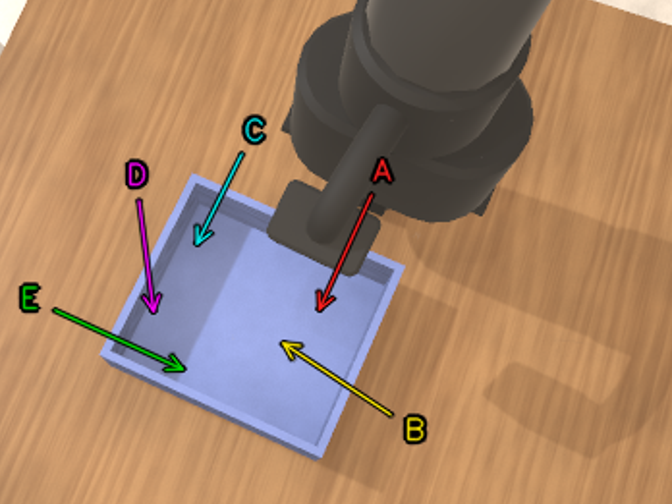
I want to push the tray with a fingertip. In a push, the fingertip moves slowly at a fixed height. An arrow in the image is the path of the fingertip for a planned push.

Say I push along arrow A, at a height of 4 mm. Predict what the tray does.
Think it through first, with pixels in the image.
The push goes from (371, 194) to (319, 309).
In the image, it goes mostly down.
The center of mass is at (253, 319).
The push's line passes right of the center of mass.
Pushing down, right of the center of mass, turns it clockwise.
Answer: It slides, and turns clockwise by about 10° (seen from above).
